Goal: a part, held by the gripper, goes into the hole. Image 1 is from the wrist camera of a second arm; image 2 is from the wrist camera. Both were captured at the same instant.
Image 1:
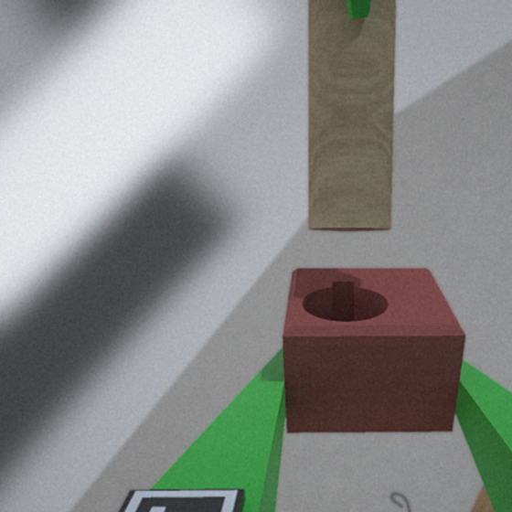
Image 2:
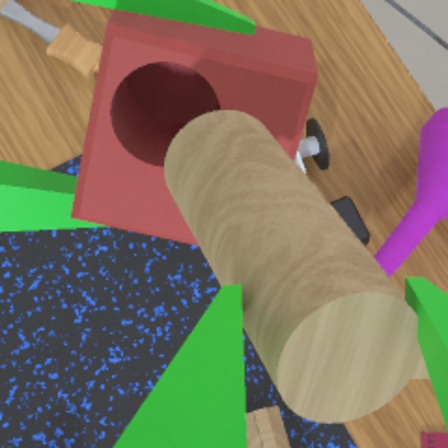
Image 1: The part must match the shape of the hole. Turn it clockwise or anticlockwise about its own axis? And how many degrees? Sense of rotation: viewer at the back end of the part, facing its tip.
Anticlockwise, 1 degree
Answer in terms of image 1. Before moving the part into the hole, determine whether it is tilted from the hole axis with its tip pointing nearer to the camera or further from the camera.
Nearer
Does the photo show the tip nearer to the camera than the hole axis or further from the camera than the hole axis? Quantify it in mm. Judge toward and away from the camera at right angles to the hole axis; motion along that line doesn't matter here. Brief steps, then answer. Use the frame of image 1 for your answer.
Image 1: tip at [349, 229], hole at [345, 302]
Image 2: tip at [220, 163], hole at [165, 115]
Let g be the gap along the axis, d the offset away from image 1's camera, and s the offset to the right in image 1
s ≈ 0.8 mm
In image 1 it looks 19.5 mm out along the axis: 0.91 g + 0.41 d = 19.5
In image 2 it looks 12.1 mm across the axis (right is positive): 1.0 d - 0.04 s = 12.1
Solving: g = 16.0 mm, d = 12.1 mm
Final answer: Further, 12.1 mm
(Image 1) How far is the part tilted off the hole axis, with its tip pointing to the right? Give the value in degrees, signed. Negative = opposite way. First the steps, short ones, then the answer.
Tip at [349, 229]
50 mm back along its center line: [351, 27]
If it were straight, that would be at [354, 8]
The difference has a component of 1.7 px to the left
At about 4.23 px/mm, that's 1.7 / 4.23 = 0.4 mm
Its back end leans asin(0.4 / 50) = 0° that way
Final answer: 0
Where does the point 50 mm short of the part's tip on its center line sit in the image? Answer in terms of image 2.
[313, 302]
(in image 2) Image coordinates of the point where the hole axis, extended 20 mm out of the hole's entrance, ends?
[157, 150]
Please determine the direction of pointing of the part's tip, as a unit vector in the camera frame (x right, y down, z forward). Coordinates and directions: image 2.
[-0.33, -0.47, 0.82]
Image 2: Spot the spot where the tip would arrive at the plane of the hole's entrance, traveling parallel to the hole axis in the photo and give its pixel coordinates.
[222, 135]
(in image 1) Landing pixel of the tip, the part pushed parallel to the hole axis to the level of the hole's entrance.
[348, 285]
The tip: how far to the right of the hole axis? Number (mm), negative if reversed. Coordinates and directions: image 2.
12.0
